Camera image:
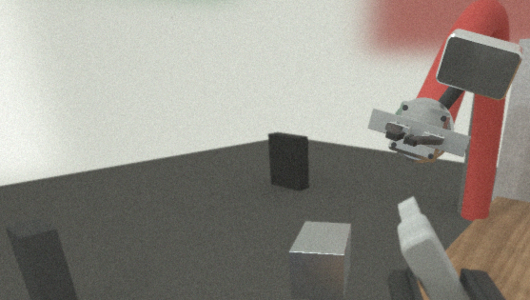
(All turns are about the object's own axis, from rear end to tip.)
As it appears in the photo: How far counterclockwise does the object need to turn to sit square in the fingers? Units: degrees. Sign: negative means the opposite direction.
-32
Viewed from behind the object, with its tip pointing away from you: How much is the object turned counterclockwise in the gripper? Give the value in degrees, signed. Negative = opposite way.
+32
